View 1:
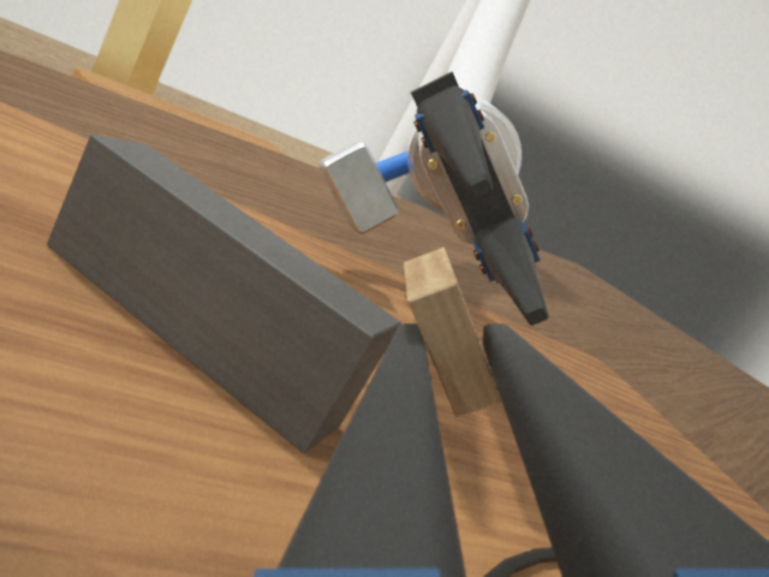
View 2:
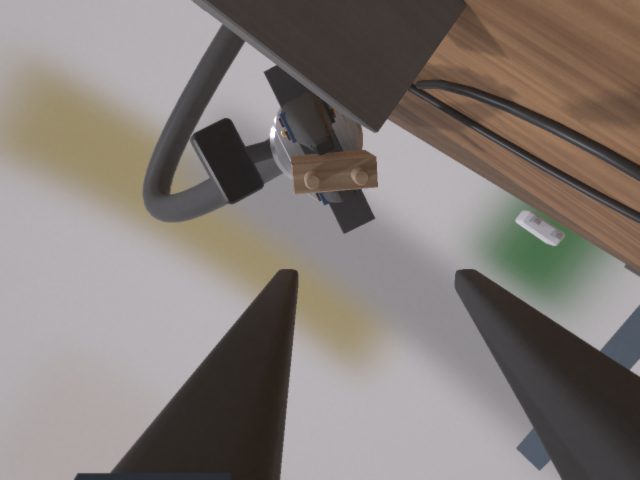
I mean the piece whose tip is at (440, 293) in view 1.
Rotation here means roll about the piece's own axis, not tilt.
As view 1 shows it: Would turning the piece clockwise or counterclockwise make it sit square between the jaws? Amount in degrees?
22° clockwise

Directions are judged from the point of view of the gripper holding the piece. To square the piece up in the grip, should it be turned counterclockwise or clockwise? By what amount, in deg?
22° clockwise

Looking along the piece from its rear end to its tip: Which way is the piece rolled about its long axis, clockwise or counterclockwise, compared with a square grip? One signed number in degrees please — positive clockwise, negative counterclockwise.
-22

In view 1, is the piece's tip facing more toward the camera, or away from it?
Away

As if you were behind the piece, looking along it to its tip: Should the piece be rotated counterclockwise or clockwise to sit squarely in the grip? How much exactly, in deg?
22° clockwise
